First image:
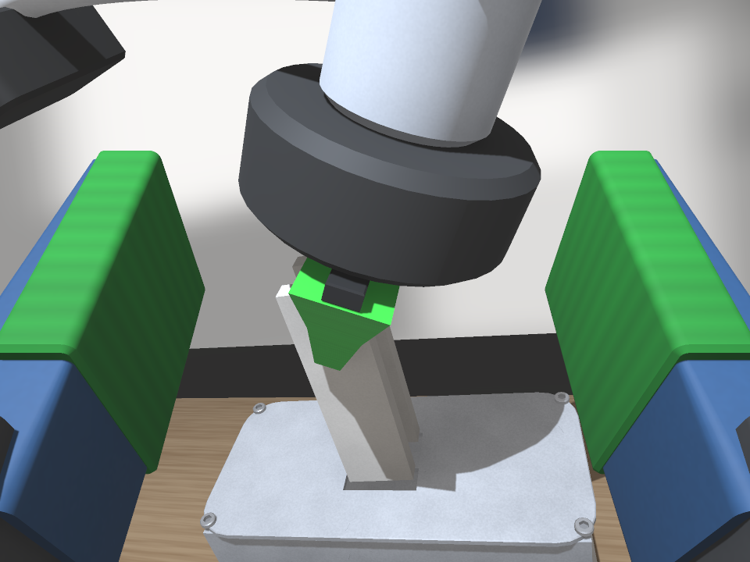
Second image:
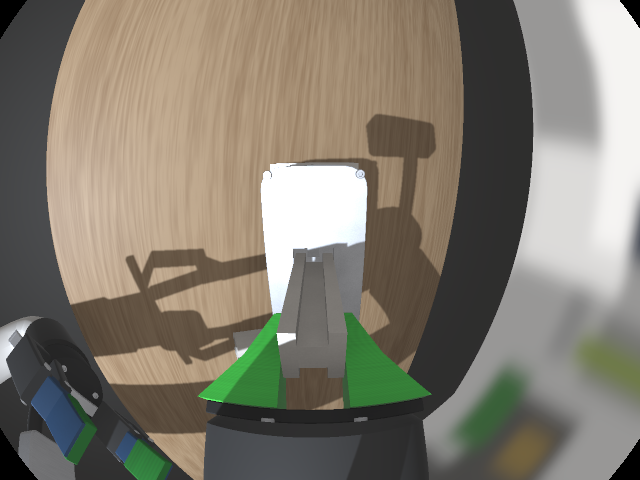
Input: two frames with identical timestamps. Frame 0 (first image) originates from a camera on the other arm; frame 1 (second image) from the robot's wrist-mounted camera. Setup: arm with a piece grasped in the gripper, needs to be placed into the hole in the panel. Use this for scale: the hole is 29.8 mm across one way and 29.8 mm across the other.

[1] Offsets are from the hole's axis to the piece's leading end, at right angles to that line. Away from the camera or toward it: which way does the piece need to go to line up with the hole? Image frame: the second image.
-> toward
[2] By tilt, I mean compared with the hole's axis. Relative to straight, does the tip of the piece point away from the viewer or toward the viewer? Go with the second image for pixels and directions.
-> away
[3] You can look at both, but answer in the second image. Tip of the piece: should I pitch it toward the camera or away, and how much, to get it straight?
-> Toward, 3°
